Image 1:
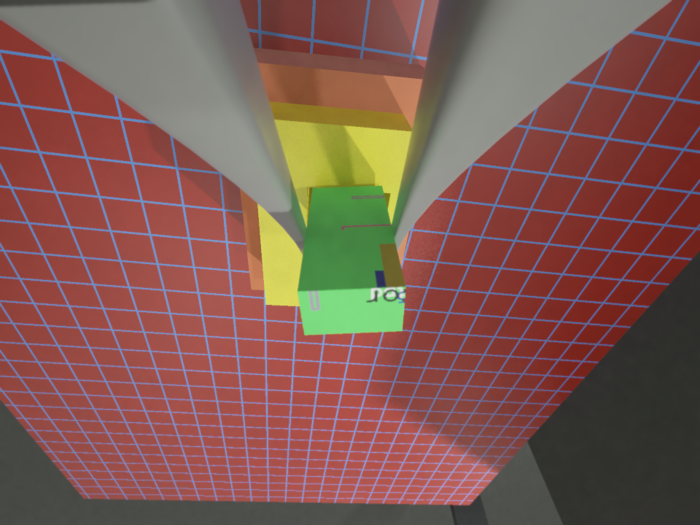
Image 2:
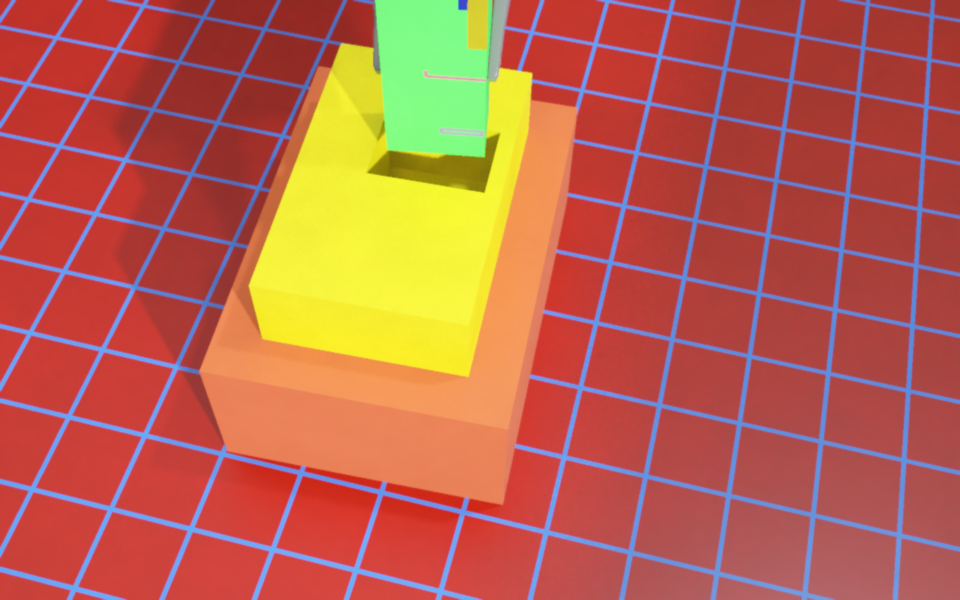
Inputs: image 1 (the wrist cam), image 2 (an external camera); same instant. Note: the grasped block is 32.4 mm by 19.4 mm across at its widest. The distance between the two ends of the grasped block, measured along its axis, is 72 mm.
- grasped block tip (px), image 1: [348, 205]
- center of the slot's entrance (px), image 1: [346, 215]
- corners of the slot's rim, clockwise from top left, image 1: [307, 187], [390, 193], [382, 240], [306, 235]
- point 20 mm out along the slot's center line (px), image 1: [347, 236]
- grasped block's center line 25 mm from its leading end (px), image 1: [349, 232]
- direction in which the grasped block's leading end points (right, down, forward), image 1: [-0.03, -0.60, 0.80]
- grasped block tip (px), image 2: [438, 131]
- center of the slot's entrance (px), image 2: [434, 152]
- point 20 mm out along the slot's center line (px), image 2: [433, 111]
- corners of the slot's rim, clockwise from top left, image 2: [385, 113], [500, 132], [484, 193], [365, 173]
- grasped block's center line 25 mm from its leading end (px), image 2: [437, 78]
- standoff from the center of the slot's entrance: 2.8 mm
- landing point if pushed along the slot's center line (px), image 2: [438, 137]
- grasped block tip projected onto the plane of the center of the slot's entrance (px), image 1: [348, 202]
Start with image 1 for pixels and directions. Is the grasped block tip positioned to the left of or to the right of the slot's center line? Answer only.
right
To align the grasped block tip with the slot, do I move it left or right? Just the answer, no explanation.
left
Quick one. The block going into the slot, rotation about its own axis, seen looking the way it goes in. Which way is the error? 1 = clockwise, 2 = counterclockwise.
2
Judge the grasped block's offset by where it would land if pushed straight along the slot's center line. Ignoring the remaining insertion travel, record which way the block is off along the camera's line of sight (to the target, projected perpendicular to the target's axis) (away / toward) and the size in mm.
Toward, 6.9 mm
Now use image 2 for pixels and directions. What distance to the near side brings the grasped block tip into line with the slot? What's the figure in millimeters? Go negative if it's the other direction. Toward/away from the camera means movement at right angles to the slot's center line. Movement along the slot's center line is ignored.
6.8
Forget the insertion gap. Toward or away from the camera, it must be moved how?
Toward the camera
